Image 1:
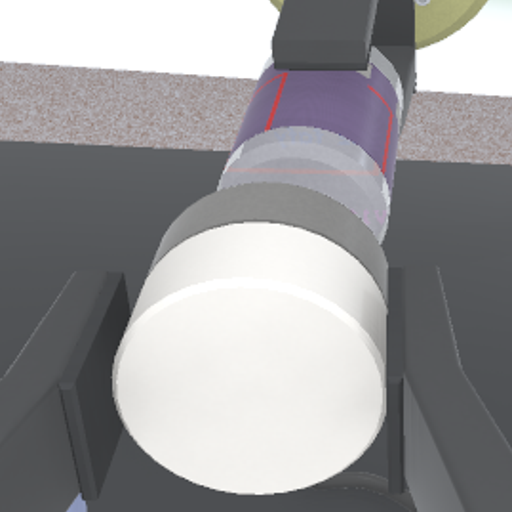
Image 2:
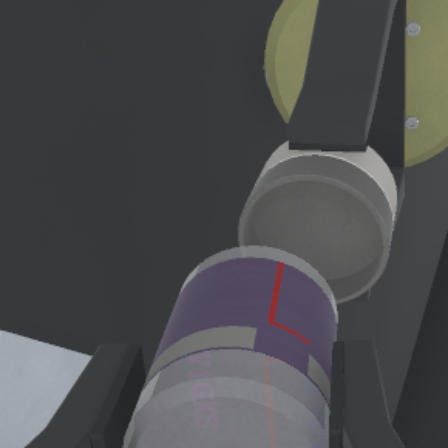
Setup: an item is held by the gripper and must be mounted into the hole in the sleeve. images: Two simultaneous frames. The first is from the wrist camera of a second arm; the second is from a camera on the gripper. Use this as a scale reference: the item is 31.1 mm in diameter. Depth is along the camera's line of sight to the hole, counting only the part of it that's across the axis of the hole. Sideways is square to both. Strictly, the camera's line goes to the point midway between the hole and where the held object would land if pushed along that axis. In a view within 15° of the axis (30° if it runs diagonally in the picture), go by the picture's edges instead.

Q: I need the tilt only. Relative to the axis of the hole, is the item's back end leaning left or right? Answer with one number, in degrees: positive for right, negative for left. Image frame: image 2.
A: 5
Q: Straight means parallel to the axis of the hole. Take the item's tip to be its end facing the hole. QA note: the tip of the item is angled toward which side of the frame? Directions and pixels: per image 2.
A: Left
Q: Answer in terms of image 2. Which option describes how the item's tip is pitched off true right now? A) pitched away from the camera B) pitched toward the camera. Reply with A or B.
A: A
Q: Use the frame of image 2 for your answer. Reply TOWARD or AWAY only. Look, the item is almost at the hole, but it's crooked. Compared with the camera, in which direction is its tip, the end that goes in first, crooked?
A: AWAY
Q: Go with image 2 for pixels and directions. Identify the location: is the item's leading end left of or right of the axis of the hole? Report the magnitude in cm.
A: Left, 0.6 cm
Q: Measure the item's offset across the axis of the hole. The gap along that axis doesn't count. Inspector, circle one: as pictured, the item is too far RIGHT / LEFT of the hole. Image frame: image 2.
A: Left
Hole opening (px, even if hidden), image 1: (273, 283)
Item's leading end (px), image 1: (299, 220)
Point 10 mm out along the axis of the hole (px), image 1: (280, 246)
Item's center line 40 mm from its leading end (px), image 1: (329, 102)
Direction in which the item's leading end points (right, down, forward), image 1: [-0.04, 0.54, -0.84]
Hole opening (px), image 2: (313, 243)
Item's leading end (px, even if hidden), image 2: (259, 310)
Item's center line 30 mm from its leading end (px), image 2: (239, 407)
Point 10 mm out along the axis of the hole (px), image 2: (305, 267)
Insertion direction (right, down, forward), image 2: [0.06, -0.52, 0.85]
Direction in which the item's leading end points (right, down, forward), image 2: [-0.05, -0.45, 0.89]
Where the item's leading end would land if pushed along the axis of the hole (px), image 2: (286, 238)
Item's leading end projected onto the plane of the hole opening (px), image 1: (283, 316)
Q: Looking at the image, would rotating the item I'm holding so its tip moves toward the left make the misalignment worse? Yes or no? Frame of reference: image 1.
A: Yes
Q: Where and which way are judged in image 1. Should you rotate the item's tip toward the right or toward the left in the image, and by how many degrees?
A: Toward the right, 3°
